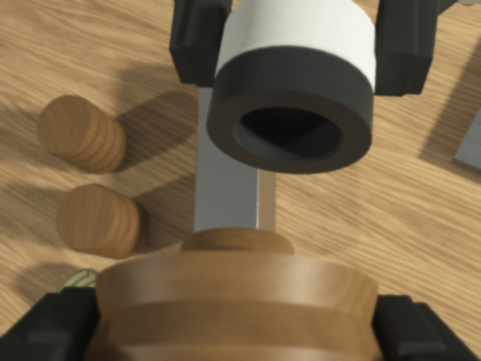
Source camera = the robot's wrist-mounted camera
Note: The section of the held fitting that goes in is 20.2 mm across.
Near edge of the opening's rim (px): [292, 109]
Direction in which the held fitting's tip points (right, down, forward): [0.03, -0.91, 0.42]
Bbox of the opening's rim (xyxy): [235, 108, 340, 162]
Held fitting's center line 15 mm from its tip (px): [235, 332]
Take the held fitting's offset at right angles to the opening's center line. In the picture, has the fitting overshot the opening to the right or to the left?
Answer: It has overshot to the left.
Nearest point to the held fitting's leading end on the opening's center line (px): [273, 251]
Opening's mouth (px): [287, 137]
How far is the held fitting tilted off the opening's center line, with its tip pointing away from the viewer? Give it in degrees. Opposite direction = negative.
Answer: 0.4
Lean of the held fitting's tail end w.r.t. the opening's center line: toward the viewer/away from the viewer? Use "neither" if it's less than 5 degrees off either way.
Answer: neither
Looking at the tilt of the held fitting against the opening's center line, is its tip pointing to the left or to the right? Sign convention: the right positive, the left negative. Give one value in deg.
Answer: -6.8
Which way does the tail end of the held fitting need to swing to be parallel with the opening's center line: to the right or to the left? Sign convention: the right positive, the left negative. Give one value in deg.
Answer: -6.8
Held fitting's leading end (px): [237, 245]
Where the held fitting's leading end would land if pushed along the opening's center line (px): [253, 133]
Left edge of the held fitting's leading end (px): [183, 244]
